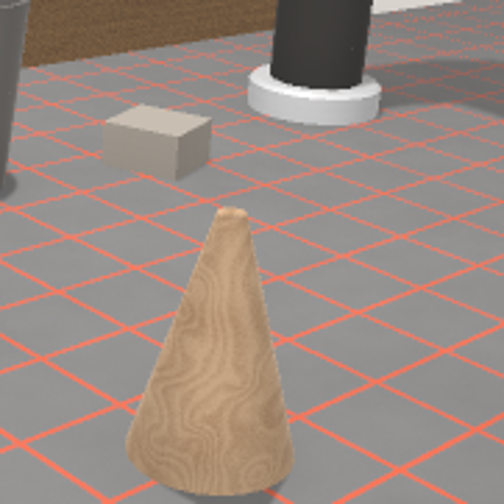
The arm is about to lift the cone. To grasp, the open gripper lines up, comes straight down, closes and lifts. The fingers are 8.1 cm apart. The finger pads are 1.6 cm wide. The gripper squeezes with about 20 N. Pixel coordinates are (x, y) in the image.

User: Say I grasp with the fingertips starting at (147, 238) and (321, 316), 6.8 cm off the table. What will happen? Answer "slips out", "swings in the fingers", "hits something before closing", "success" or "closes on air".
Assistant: success
